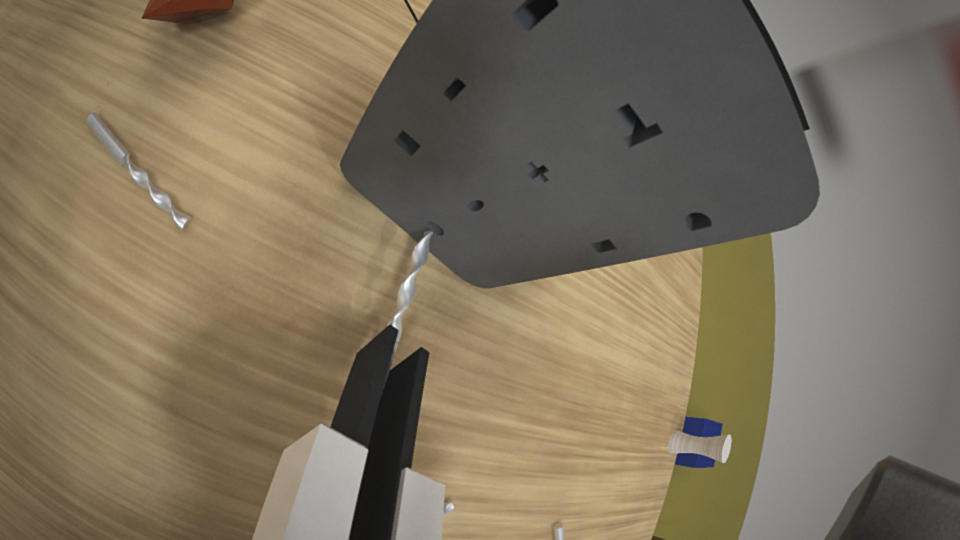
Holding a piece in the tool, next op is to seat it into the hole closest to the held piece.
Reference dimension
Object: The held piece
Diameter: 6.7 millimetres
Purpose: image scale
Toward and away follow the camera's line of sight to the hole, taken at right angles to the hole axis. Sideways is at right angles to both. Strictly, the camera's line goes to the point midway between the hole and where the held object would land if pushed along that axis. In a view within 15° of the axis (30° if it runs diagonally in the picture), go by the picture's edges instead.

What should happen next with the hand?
Tilt the piece's tail end 14.1° to the left and 4.5° toward the viewer, pivoting on its leading end. Move the piece 1.2 mm to the right. Then guide it straight in.
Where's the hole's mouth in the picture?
(435, 228)
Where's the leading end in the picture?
(428, 233)
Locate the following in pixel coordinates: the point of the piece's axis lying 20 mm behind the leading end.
(412, 277)
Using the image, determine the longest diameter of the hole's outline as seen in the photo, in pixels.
21
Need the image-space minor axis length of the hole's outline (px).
9
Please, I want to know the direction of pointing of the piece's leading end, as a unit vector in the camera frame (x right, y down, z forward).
[0.28, -0.91, 0.31]
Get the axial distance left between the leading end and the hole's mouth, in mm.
3.6
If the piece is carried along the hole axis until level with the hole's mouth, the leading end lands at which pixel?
(432, 227)
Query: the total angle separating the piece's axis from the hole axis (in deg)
14.8
